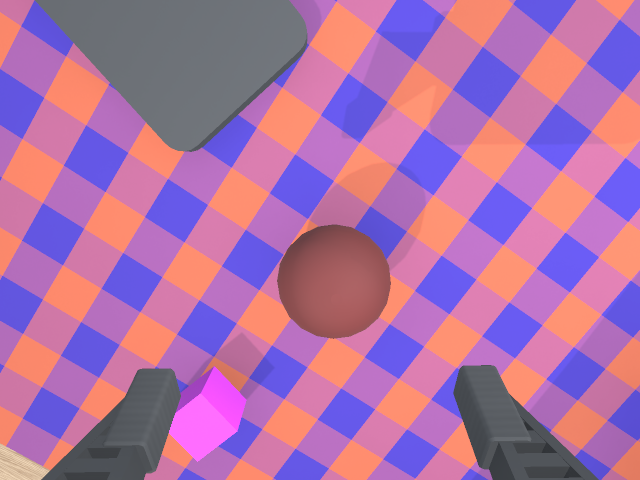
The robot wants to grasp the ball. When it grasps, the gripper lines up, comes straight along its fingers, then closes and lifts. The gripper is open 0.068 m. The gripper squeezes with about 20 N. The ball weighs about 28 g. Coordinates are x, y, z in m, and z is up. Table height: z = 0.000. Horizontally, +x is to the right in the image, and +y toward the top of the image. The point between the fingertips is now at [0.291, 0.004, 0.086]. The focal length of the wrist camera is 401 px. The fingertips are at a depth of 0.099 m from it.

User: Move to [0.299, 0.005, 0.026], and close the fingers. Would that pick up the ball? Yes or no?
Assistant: Yes
